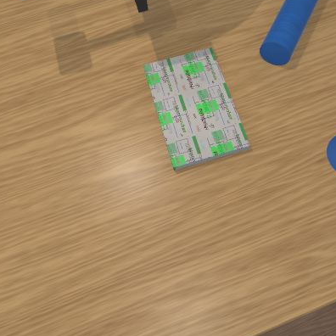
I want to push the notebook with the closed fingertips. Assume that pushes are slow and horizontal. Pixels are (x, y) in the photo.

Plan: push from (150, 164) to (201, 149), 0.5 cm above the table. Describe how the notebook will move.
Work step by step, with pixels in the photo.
In the photo, it goes mostly right.
The center of mass is at (193, 105).
The push's line passes below the center of mass.
Pushing right, below the center of mass, turns it counterclockwise.
Answer: It slides, and turns counterclockwise by about 20° (seen from above).
